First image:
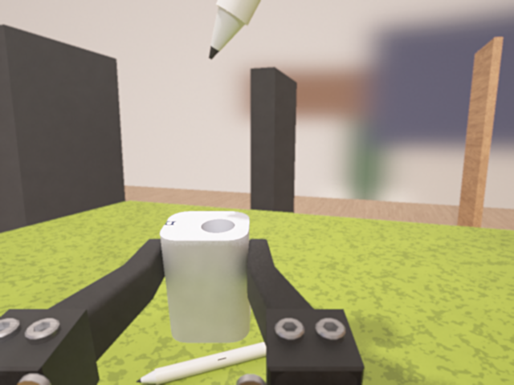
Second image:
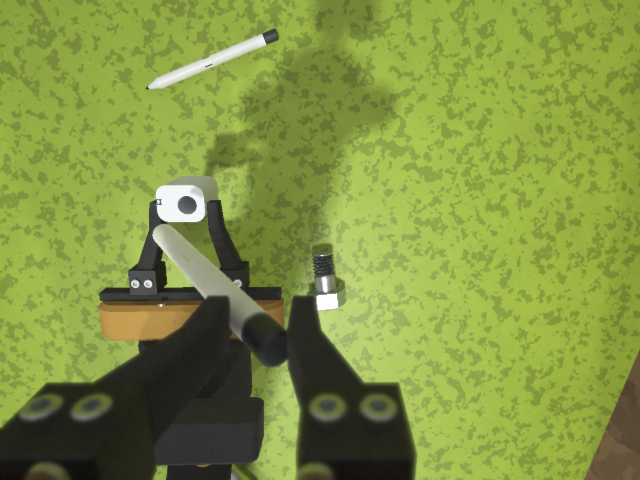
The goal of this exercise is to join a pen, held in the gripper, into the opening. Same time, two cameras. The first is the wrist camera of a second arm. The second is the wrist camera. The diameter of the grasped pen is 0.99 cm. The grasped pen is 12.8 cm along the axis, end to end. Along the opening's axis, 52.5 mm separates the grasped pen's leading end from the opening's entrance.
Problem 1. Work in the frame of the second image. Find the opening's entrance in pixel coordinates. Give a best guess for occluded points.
x=187, y=205

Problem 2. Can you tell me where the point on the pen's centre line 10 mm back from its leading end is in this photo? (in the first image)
x=226, y=25

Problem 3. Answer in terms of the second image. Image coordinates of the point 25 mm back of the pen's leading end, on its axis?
x=170, y=241

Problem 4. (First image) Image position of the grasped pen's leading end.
x=210, y=58

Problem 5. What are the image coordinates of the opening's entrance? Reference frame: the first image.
x=218, y=225

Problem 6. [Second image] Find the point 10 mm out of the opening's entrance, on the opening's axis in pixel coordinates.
x=182, y=208

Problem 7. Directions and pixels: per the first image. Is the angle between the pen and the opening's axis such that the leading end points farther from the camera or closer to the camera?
Farther

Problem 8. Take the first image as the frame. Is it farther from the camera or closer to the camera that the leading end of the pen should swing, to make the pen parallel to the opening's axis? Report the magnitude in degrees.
6 degrees closer

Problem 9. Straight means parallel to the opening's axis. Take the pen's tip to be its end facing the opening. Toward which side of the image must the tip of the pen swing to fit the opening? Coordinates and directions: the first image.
Right

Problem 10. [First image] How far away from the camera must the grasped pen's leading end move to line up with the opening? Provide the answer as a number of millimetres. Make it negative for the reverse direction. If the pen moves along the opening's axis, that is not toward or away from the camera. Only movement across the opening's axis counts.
-0.1

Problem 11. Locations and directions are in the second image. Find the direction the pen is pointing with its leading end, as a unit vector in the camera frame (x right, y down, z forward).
[-0.55, -0.26, 0.79]

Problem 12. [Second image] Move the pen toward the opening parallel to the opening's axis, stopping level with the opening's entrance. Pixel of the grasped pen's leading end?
x=187, y=205

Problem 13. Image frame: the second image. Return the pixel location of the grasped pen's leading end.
x=157, y=227

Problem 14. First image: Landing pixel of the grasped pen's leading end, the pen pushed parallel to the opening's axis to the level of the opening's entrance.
x=218, y=225

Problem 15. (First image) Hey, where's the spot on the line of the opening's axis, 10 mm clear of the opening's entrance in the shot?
x=216, y=197

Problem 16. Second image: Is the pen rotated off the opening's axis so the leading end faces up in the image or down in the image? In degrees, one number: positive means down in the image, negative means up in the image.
-1
